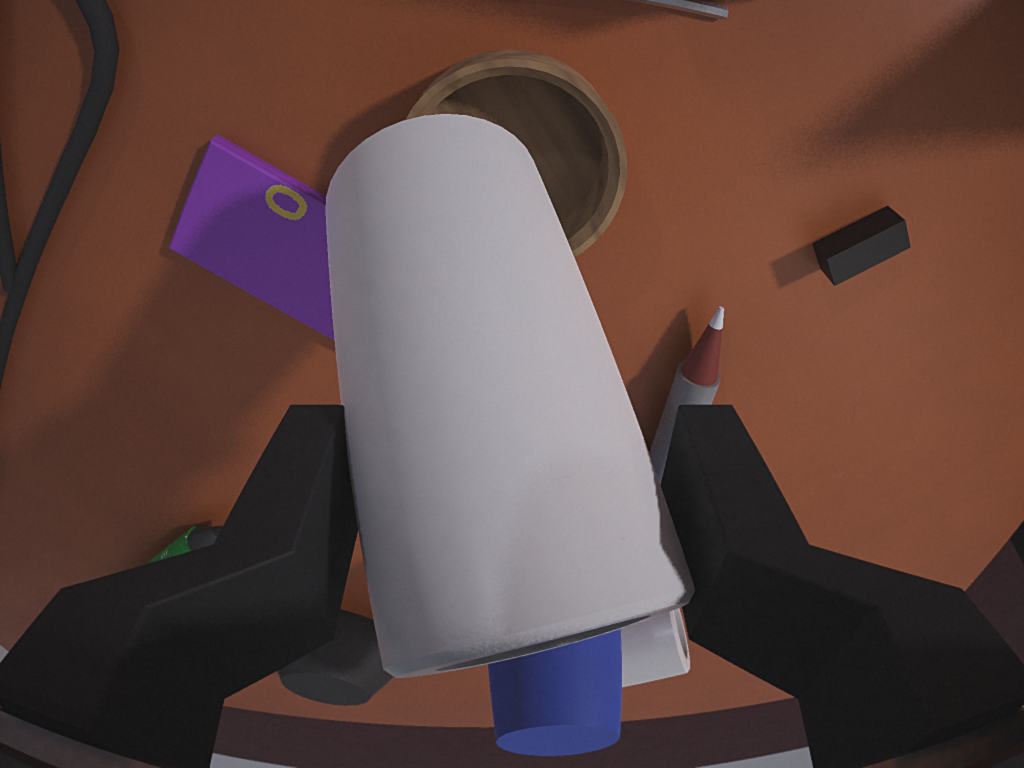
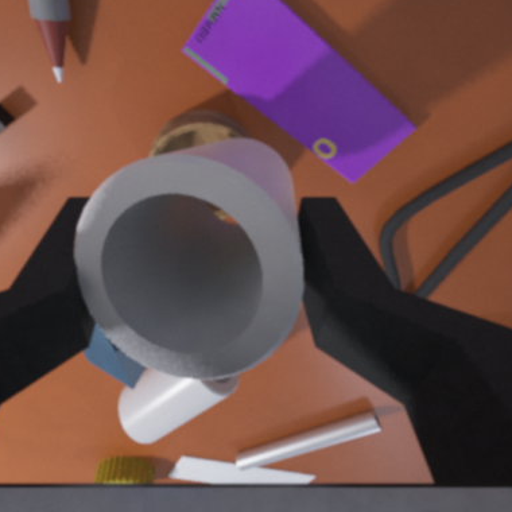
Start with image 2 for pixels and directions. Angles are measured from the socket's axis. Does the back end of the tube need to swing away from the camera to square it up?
Yes
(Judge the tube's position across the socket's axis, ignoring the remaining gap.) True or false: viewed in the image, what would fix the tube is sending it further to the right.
False
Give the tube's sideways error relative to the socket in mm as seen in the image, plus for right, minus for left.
+14.2 mm
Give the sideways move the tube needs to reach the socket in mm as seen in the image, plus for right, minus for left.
-14.2 mm
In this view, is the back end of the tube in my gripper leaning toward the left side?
Yes
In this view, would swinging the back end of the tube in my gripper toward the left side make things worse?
Yes
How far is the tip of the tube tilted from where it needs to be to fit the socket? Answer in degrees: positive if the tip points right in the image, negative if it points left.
+11°
